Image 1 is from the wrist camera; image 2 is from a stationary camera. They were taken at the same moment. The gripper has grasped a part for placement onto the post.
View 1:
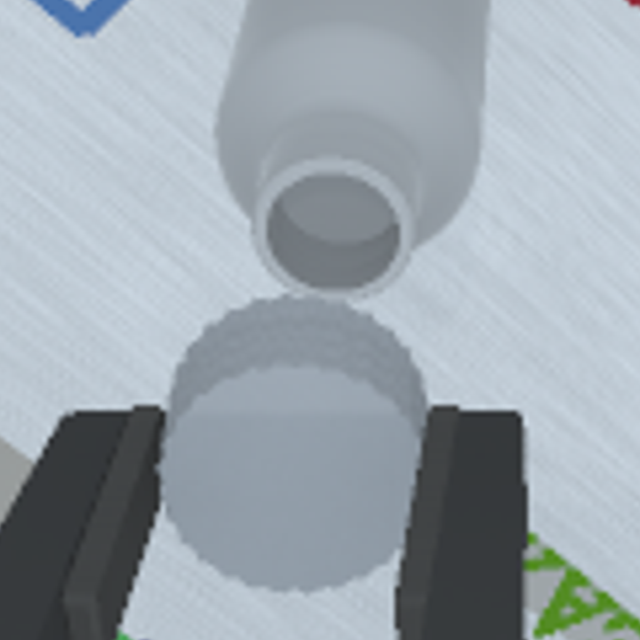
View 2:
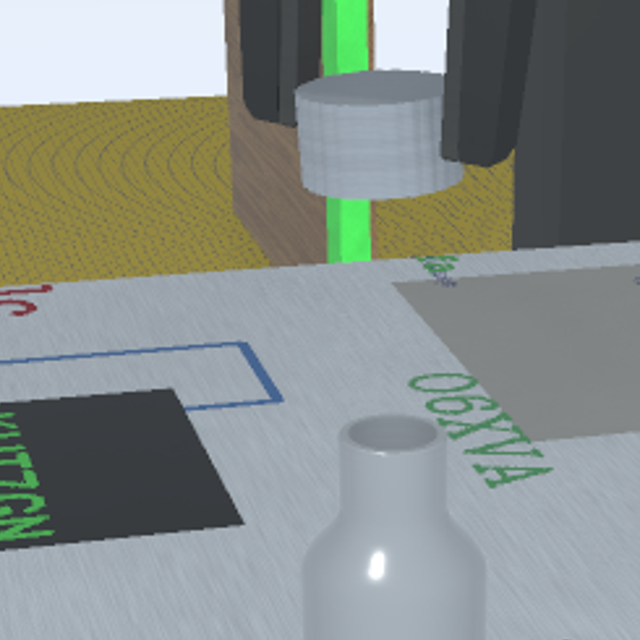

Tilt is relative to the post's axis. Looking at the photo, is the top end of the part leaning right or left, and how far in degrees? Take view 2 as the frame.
Left, 3°

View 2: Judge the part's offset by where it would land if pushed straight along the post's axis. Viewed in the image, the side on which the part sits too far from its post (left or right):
Left

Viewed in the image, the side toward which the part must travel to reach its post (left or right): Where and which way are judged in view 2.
Right

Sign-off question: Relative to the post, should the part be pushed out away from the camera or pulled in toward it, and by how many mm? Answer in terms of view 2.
Out away from the camera, 1.6 mm

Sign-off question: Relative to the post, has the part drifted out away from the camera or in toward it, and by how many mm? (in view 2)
In toward the camera, 1.6 mm
